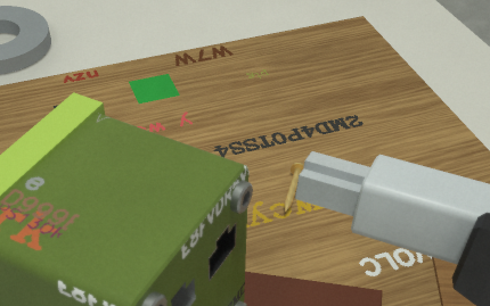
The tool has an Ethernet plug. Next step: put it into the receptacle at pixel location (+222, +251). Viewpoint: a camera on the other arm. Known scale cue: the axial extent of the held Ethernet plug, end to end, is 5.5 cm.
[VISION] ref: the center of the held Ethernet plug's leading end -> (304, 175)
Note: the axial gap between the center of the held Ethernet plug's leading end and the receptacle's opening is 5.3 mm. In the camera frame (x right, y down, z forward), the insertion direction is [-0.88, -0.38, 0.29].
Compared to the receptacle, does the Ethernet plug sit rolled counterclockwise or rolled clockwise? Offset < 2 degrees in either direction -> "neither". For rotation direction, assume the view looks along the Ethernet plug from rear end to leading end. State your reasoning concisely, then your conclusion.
Across its leading end, its midline runs from (301, 191) to (307, 159)
Matched to the receptacle, that would run from (302, 189) to (306, 161)
So it's rolled about 9° clockwise
=> Clockwise
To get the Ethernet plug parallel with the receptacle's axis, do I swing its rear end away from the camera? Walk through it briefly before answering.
If it were straight, the Ethernet plug would be seen about 75° from end-on
It's seen about 78° from end-on
Its rear end leans 78 - 75 = 3° away from the camera, so its leading end points toward the camera
=> No
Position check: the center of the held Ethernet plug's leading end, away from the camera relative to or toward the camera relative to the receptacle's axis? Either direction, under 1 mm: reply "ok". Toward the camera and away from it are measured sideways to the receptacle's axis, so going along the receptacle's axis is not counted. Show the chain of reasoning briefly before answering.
Leading end at (304, 175), receptacle at (222, 251)
Gap along the axis ≈ 5.3 mm
Pushed straight in, it lands at (284, 168)
Its miss has a component of 29.4 px away from the camera
Scale that way ≈ 1.34 px/mm
Offset = 29.4 / 1.34 = 21.9 mm
=> Away
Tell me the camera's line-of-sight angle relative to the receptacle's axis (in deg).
71
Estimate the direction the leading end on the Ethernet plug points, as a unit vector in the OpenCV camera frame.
[-0.91, -0.33, 0.25]
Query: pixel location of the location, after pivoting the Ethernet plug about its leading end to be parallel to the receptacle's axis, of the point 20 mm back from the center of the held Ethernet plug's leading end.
(382, 202)
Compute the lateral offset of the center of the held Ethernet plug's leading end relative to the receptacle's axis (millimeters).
31.6
